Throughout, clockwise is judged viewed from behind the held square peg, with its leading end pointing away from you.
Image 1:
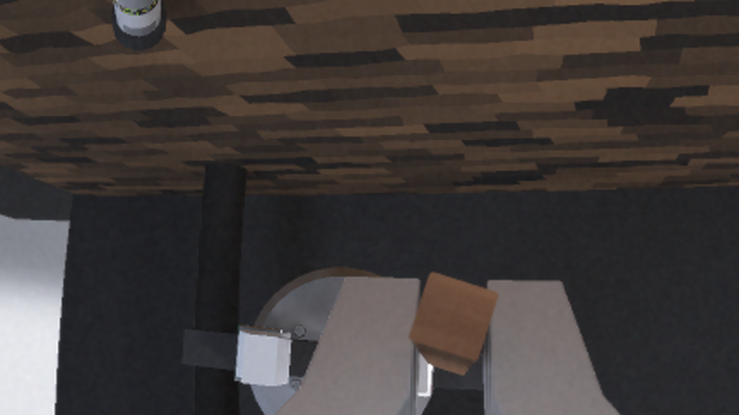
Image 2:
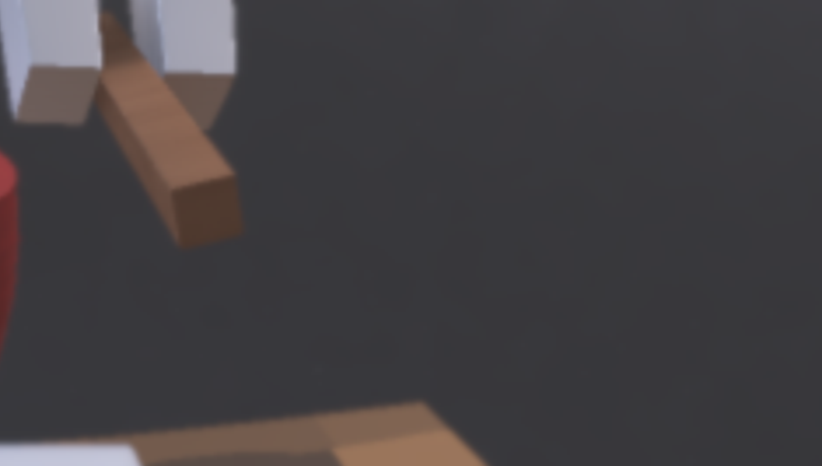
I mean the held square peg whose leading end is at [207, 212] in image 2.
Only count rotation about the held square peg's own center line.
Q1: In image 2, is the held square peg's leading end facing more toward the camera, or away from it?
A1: toward
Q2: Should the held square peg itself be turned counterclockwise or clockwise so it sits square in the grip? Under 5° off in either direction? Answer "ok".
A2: counterclockwise
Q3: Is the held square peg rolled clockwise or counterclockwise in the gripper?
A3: clockwise
